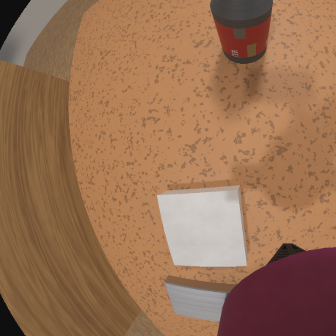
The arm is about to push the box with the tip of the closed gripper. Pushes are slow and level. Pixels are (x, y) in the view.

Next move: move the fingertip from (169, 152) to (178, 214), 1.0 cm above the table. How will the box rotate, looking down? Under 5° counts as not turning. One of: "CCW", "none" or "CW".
CCW

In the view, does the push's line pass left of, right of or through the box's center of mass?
Left of it

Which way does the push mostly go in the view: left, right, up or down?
down
